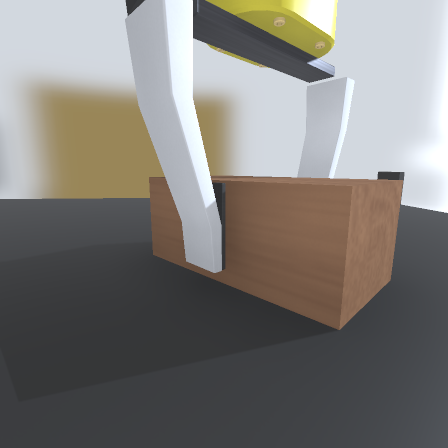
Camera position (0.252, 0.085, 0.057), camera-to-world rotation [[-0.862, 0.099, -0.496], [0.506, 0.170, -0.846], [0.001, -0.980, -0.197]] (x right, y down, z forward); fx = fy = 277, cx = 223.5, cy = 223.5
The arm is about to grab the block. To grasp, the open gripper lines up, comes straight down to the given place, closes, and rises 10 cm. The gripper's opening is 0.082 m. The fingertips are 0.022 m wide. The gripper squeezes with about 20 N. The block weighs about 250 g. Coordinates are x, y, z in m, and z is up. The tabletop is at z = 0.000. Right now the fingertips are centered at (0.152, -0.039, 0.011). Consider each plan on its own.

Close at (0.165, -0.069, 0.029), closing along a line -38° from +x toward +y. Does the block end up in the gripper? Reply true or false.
false

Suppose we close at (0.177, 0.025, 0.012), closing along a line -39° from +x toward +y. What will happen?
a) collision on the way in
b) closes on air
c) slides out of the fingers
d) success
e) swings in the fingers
c

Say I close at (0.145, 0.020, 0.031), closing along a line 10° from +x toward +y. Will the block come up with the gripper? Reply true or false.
true

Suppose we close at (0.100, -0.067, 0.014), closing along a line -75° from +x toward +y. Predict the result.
The fingers miss it, and close on air.

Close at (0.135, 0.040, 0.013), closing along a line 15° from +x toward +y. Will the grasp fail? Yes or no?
Yes

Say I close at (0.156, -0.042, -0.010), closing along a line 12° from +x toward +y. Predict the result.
A finger hits the table on the way in.
